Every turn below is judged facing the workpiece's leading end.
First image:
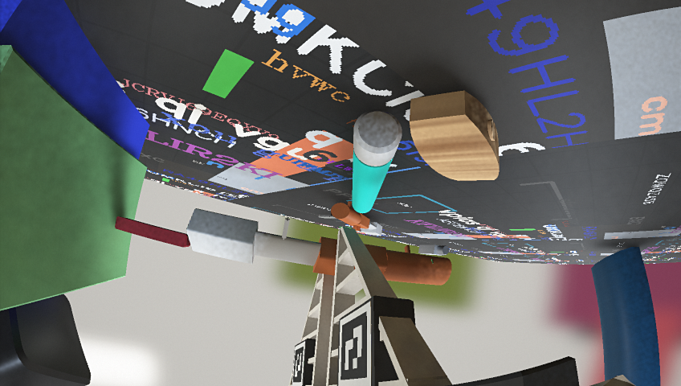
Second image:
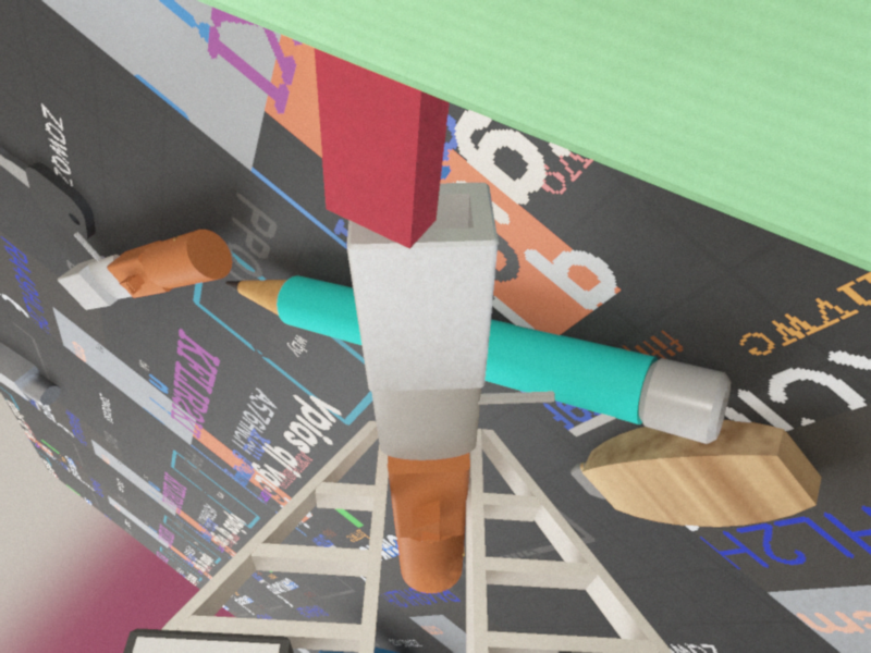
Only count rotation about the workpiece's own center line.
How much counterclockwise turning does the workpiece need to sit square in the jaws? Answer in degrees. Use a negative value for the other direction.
-3.6
